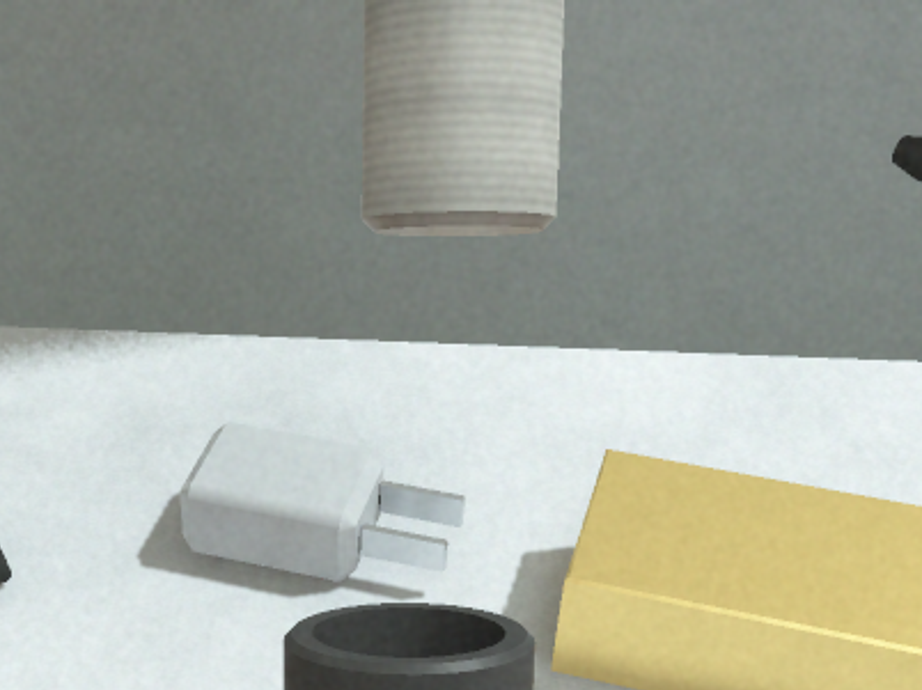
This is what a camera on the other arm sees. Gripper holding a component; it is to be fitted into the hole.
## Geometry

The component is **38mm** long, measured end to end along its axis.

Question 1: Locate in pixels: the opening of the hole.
(408, 631)
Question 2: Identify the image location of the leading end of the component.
(457, 231)
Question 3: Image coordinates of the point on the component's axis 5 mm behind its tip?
(460, 122)
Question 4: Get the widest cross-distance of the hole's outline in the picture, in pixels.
193 px
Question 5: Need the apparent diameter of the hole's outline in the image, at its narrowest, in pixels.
50 px
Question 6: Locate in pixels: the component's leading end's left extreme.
(373, 232)
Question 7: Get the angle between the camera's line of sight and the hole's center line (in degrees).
75 degrees
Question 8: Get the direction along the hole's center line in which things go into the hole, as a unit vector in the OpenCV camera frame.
[0.02, 0.96, 0.29]
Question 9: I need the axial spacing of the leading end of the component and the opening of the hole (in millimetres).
19.4 mm
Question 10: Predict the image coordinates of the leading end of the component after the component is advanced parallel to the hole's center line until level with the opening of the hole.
(450, 621)
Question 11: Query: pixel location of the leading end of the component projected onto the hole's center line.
(412, 232)
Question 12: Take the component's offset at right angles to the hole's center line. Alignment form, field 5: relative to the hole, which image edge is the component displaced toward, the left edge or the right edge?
Right edge
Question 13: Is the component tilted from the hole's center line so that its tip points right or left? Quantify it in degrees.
0 degrees
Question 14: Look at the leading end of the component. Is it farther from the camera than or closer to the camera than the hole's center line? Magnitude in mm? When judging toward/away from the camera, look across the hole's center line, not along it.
farther, 2.0 mm
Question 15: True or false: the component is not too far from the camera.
False
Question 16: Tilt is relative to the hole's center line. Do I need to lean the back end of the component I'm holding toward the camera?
Yes.
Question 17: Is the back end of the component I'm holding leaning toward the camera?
No.
